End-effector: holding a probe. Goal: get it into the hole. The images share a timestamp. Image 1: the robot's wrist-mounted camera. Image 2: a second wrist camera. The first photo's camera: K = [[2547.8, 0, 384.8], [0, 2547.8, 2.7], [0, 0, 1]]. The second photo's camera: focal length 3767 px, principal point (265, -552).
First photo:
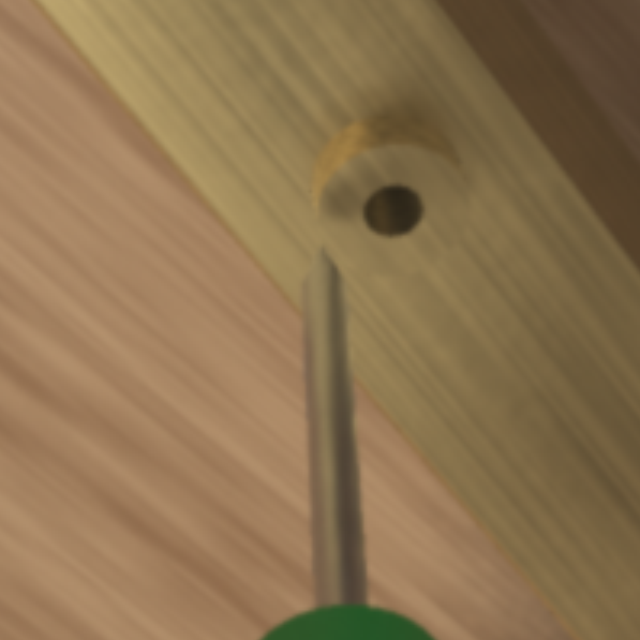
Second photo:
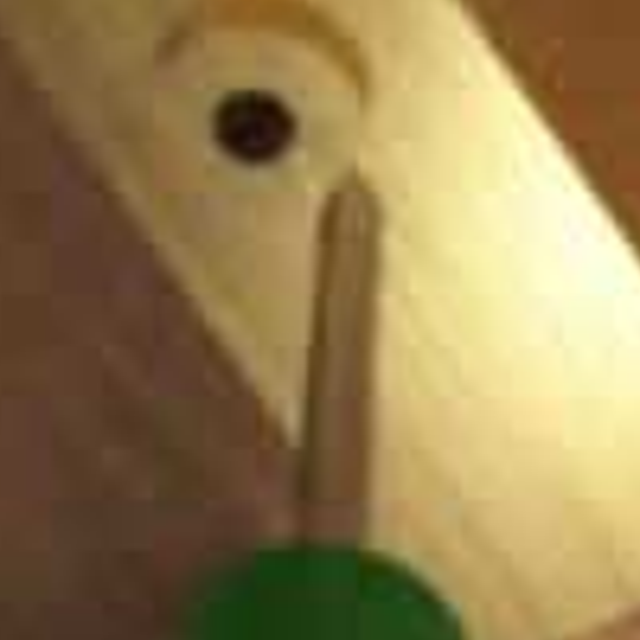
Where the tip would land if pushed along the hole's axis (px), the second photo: (362, 129)
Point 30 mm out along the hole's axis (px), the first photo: (455, 482)
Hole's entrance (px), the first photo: (393, 211)
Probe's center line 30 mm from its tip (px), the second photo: (332, 517)
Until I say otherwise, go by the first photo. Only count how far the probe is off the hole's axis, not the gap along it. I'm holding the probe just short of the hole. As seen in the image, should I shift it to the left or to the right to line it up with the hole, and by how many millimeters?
To the right, 5.3 mm
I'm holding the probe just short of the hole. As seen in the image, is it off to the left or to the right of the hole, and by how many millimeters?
To the left, 5.3 mm
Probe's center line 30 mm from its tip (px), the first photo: (338, 550)
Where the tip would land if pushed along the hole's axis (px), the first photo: (316, 218)
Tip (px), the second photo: (355, 168)
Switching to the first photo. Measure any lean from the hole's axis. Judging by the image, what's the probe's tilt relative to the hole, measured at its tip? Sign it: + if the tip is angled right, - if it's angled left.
4°
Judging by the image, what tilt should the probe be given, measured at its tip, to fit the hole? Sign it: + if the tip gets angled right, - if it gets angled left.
-4°
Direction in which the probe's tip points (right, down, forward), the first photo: [-0.05, -0.49, 0.87]
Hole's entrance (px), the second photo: (253, 126)
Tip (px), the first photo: (321, 248)
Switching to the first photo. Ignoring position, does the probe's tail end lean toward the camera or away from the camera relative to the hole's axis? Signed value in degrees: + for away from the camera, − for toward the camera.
1
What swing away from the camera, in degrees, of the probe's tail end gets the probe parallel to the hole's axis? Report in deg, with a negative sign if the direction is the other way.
-1
